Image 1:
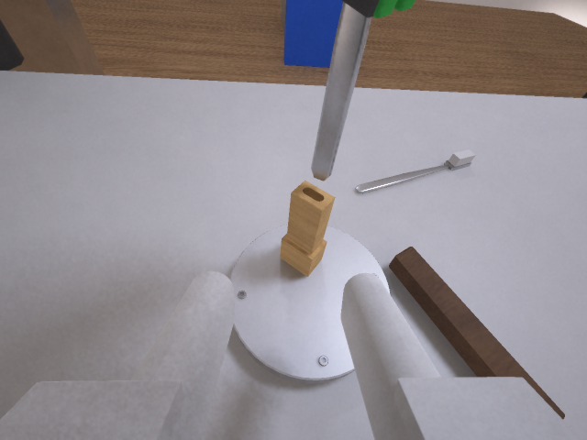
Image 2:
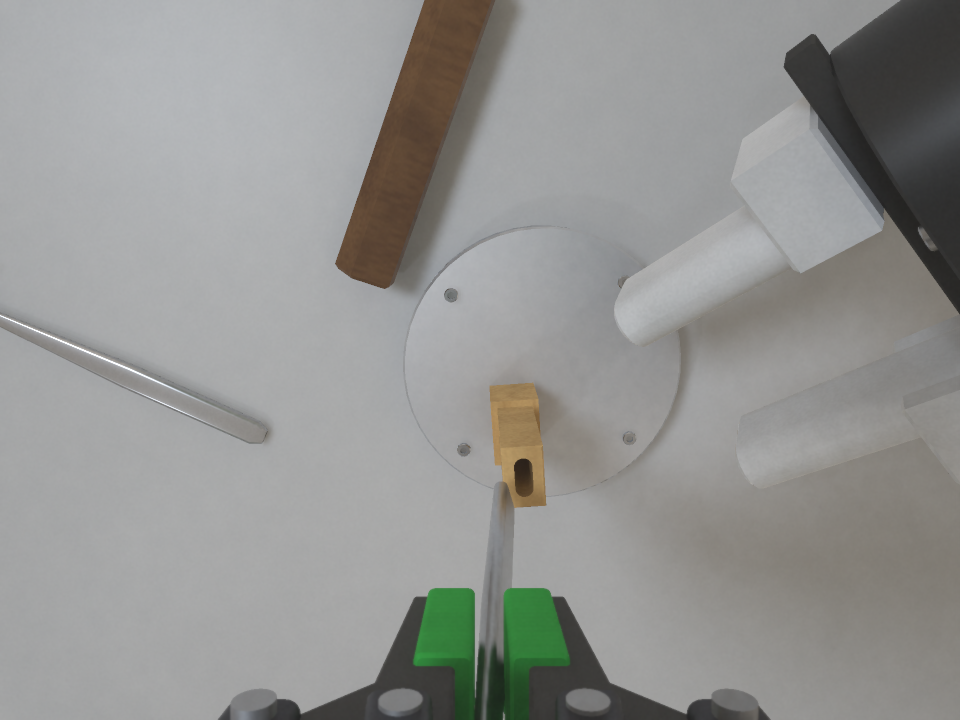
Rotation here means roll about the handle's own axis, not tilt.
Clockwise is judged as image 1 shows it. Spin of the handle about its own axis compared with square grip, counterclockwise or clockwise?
counterclockwise
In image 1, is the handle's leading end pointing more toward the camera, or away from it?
away
